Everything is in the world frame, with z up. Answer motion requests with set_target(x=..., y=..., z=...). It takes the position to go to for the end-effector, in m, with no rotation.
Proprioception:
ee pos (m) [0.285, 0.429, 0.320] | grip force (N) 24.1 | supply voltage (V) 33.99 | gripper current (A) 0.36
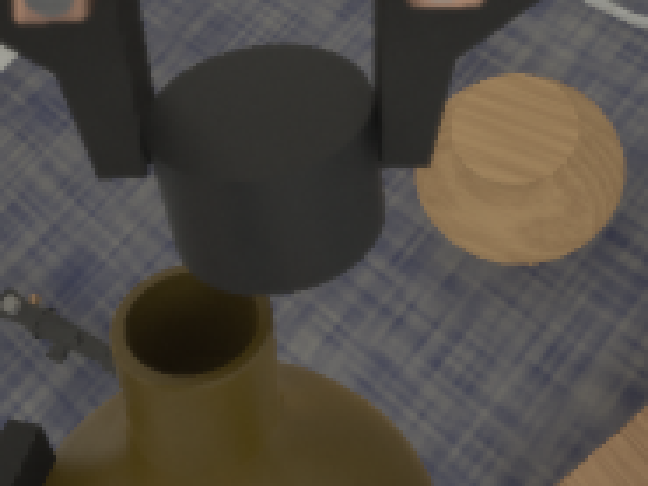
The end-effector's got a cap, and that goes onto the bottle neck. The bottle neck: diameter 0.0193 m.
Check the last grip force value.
24.1 N
